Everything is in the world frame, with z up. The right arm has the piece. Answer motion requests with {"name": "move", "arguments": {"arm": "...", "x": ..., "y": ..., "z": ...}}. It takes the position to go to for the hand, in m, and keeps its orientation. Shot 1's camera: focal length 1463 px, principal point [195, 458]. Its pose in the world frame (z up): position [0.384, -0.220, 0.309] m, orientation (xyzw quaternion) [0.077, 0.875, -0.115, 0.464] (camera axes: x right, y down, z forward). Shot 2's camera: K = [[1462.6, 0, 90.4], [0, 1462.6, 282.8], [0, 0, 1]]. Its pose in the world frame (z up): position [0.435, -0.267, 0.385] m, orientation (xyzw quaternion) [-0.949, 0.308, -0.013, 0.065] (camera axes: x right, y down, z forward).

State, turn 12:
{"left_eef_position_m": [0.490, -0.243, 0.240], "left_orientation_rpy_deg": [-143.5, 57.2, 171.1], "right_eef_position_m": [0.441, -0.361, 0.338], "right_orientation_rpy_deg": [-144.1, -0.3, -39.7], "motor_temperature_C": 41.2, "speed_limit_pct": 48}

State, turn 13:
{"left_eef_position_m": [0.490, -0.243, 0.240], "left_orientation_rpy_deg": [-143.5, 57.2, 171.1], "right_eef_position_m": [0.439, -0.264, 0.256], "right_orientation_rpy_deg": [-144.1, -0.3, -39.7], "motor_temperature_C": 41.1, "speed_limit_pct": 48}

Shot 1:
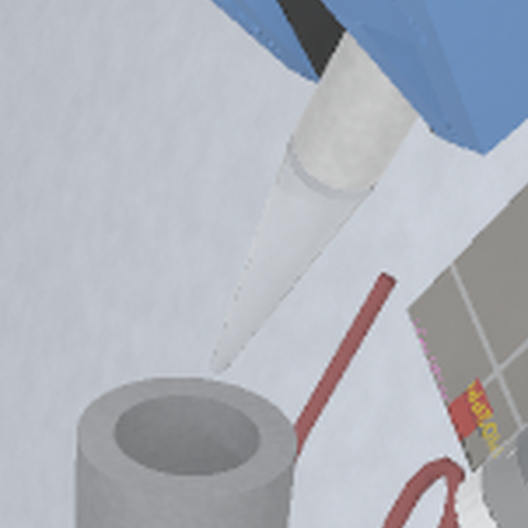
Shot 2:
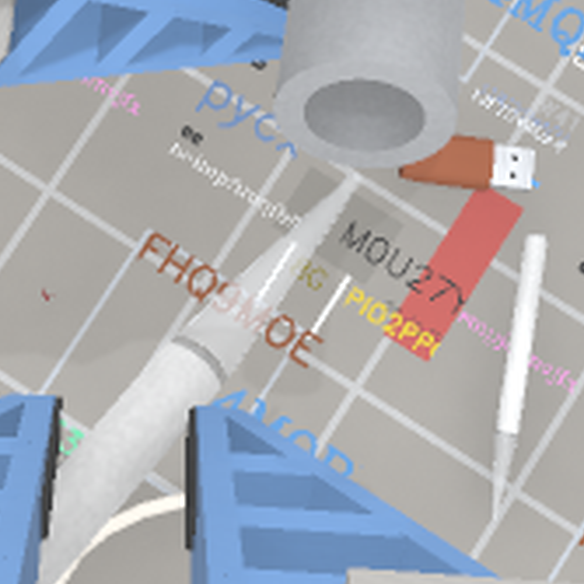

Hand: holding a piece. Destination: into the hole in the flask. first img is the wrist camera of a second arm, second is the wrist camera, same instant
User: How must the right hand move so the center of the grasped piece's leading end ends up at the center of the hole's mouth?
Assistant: {"name": "move", "arguments": {"arm": "right", "x": 0.443, "y": -0.260, "z": 0.256}}

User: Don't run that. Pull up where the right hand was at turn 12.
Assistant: [0.441, -0.361, 0.338]

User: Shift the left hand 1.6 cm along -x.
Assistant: {"name": "move", "arguments": {"arm": "left", "x": 0.474, "y": -0.243, "z": 0.240}}
